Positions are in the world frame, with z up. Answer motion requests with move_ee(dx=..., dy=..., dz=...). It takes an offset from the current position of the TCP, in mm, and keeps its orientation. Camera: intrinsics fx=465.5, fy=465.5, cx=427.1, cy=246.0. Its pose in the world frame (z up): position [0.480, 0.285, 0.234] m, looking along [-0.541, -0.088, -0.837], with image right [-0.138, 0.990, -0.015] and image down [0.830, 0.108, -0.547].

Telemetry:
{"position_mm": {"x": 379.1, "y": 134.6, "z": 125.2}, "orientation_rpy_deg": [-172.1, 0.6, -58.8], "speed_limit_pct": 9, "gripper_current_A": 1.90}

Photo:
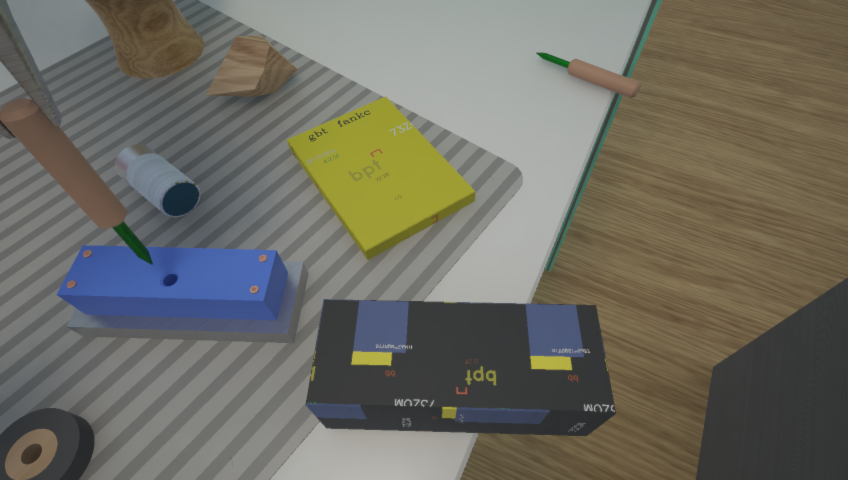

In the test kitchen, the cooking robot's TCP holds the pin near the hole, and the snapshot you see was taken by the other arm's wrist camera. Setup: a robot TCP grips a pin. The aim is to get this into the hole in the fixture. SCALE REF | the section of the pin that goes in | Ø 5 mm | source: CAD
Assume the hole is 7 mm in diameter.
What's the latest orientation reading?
[-172.1, 0.6, -58.8]

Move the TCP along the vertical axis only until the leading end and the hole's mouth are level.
move_ee(dx=0.0, dy=0.0, dz=-15.5)
